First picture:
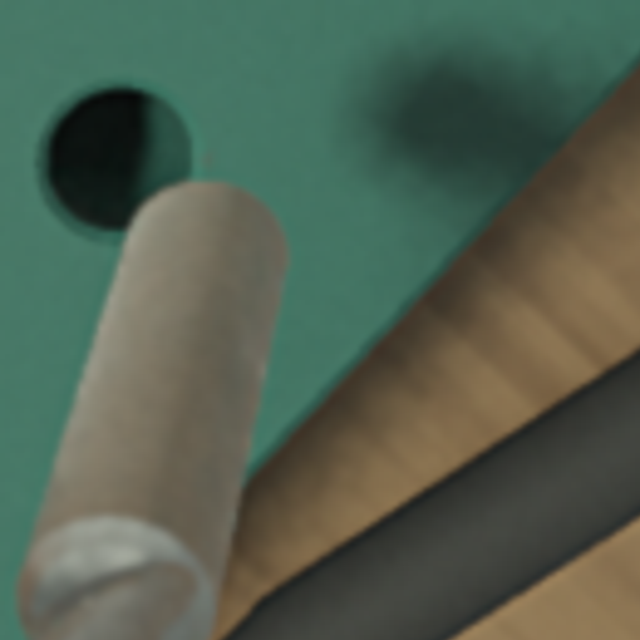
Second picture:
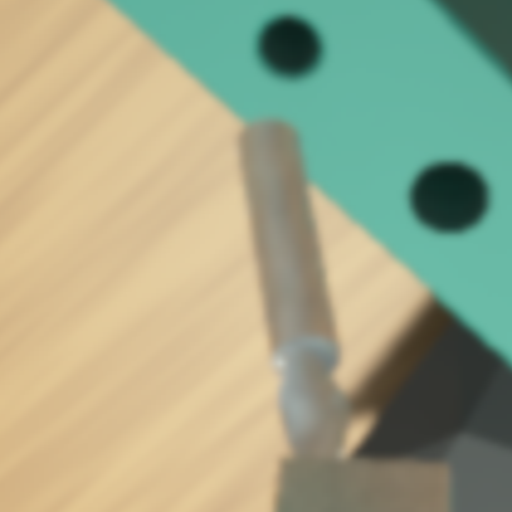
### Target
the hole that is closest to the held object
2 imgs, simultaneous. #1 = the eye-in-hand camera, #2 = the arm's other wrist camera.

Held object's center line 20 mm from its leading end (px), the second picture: (289, 263)
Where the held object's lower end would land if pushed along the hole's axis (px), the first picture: (120, 143)
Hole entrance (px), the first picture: (121, 161)
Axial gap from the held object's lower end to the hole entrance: 26.8 mm
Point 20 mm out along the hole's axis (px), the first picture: (184, 238)
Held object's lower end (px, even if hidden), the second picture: (267, 138)
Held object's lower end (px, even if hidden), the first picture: (208, 248)
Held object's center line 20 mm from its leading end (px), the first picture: (158, 438)

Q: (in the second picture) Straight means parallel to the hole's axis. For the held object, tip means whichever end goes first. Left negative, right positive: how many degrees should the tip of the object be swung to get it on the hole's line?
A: 12°
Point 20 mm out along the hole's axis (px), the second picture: (279, 113)
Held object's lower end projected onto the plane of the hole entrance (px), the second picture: (281, 47)
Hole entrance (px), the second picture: (289, 47)

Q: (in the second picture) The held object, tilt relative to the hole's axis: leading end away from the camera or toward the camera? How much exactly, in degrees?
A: Toward, 14°
